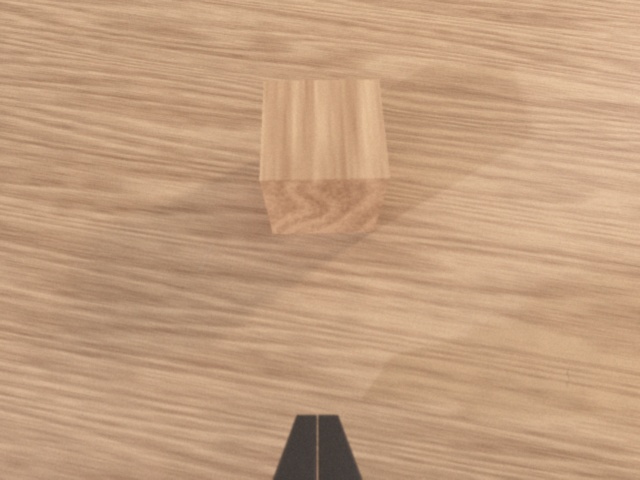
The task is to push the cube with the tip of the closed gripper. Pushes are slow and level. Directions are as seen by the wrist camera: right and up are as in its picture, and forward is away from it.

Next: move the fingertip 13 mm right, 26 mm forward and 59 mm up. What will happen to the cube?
It slides, and turns counterclockwise by about 15° (seen from above).

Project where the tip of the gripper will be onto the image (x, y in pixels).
(359, 198)

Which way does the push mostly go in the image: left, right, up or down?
up

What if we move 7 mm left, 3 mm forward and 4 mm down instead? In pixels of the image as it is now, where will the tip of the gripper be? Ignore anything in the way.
(290, 436)

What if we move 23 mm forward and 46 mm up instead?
(317, 239)

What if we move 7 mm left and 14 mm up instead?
(290, 370)

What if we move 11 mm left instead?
(274, 426)
